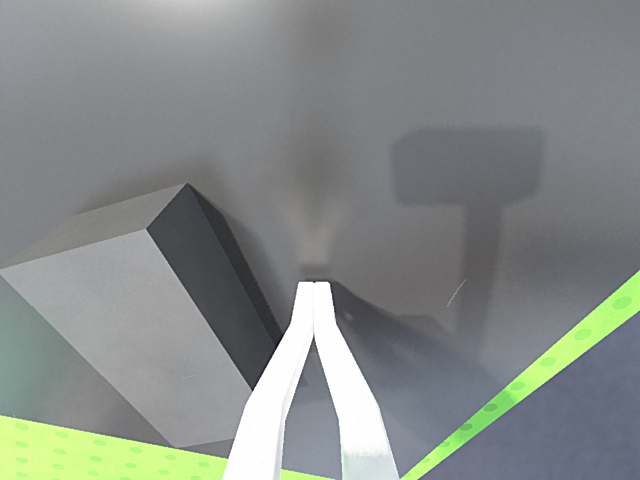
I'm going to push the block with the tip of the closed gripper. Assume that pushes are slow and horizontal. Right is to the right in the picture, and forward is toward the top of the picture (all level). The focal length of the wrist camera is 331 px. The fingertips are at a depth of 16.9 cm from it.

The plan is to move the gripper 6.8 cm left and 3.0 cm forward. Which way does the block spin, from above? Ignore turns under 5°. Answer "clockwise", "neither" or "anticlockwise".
anticlockwise

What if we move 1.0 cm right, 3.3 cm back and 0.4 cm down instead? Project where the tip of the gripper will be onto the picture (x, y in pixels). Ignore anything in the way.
(332, 329)
